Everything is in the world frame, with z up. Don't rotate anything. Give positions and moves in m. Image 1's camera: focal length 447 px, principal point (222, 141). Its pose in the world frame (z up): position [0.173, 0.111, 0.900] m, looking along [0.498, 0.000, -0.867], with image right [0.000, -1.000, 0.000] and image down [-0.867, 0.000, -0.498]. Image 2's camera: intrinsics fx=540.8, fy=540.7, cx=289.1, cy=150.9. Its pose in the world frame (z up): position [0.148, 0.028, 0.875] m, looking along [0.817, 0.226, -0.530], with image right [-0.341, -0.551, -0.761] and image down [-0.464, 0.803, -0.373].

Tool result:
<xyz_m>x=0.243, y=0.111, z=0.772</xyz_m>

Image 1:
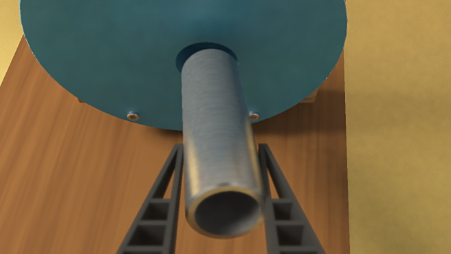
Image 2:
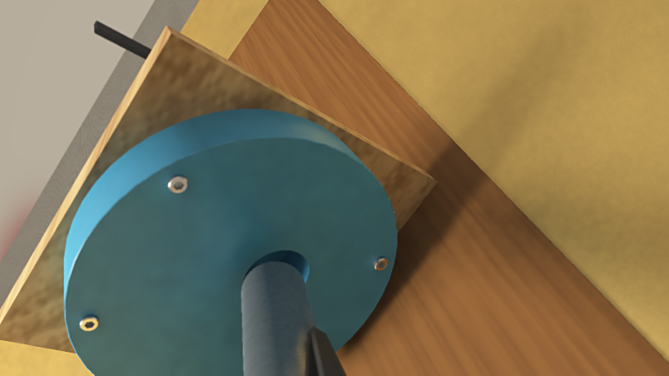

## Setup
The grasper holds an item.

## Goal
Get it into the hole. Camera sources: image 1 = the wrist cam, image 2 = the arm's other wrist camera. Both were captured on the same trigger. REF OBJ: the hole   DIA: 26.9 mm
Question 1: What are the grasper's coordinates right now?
x=0.243, y=0.111, z=0.772
